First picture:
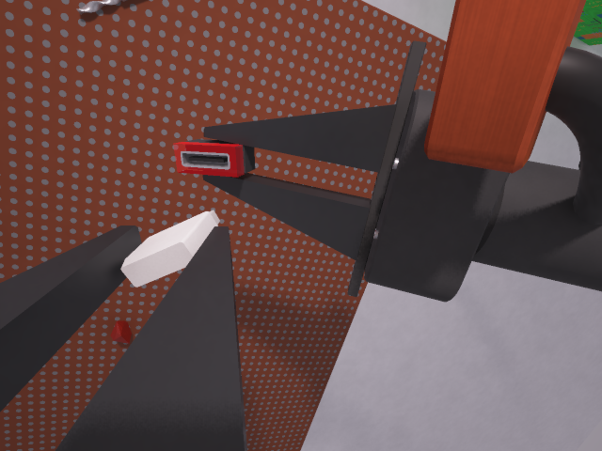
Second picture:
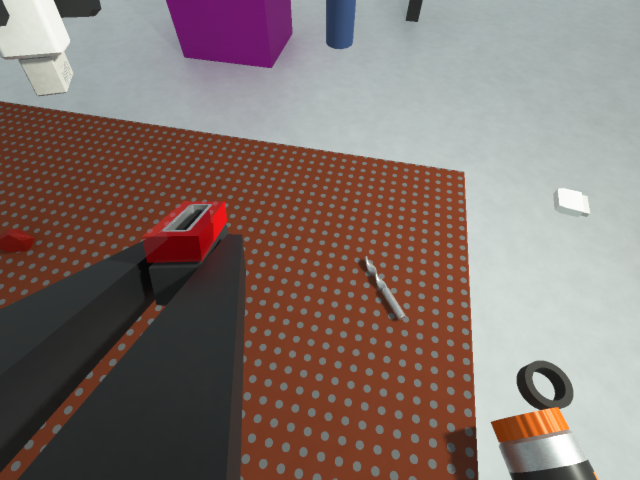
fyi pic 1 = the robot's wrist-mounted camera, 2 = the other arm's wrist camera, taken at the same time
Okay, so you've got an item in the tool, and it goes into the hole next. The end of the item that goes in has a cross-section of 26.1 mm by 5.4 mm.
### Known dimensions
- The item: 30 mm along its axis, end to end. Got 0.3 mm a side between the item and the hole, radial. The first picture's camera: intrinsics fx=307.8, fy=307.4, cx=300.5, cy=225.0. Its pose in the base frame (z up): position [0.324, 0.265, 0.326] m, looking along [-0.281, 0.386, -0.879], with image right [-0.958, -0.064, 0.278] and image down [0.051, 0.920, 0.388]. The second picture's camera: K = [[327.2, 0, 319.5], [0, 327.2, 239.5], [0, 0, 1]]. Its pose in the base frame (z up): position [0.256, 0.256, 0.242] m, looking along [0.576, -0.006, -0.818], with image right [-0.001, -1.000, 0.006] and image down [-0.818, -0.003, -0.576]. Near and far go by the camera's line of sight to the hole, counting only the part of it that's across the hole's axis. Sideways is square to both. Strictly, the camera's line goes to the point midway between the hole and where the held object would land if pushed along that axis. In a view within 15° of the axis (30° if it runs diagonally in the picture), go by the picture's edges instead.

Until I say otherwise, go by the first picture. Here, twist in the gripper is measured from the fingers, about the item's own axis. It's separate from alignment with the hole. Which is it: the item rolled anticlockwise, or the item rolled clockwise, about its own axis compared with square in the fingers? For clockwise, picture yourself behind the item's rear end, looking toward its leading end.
Anticlockwise
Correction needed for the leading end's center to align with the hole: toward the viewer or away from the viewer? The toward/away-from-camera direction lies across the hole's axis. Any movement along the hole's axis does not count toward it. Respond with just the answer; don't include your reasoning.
Away
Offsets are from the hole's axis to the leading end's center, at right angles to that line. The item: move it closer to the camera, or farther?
Farther
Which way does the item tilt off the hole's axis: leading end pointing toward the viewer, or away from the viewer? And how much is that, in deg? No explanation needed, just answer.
12 deg away
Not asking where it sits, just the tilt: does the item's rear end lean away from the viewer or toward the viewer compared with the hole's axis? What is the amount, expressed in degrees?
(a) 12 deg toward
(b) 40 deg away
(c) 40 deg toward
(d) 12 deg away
a
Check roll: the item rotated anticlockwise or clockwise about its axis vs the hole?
Anticlockwise
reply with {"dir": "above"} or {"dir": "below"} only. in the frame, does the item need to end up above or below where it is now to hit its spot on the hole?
{"dir": "above"}
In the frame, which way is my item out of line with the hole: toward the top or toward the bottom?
bottom
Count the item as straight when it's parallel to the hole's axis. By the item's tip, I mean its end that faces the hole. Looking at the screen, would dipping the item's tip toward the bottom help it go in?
Yes
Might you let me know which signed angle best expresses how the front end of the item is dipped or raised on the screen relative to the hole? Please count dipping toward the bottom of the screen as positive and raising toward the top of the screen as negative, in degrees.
-9°
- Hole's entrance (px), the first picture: [204, 160]
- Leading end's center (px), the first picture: [190, 227]
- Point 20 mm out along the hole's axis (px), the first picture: [180, 167]
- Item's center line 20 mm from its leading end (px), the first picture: [170, 250]
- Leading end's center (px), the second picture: [57, 83]
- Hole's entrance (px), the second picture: [189, 216]
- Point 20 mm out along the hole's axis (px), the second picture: [180, 154]
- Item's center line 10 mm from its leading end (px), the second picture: [34, 34]
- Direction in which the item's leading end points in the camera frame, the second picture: [0.03, 0.80, 0.60]
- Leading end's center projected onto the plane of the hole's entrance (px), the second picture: [98, 233]
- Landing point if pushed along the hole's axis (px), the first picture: [234, 201]
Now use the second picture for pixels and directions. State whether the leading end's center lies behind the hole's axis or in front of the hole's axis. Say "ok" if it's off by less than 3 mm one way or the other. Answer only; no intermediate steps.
In front
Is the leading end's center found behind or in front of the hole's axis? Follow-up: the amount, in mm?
5 mm in front
